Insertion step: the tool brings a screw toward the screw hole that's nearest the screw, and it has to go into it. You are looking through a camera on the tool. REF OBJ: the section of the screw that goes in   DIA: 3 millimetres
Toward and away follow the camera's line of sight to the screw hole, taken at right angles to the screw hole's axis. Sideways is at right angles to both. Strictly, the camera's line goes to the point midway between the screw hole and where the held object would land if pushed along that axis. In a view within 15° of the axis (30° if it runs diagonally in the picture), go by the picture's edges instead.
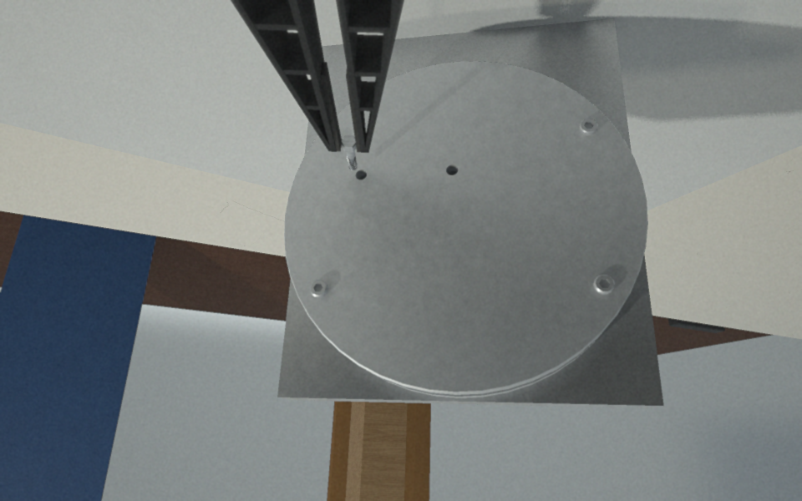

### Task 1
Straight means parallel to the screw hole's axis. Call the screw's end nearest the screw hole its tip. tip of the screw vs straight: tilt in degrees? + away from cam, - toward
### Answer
+5°

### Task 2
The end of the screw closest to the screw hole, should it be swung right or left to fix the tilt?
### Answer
It should be swung right.

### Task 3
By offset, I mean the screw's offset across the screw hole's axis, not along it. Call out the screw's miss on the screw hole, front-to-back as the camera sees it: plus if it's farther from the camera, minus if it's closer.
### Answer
+2.4 mm

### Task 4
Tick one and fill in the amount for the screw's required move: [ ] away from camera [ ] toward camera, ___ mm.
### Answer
Toward camera, 2.4 mm

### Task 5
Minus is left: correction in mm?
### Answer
1.3 mm
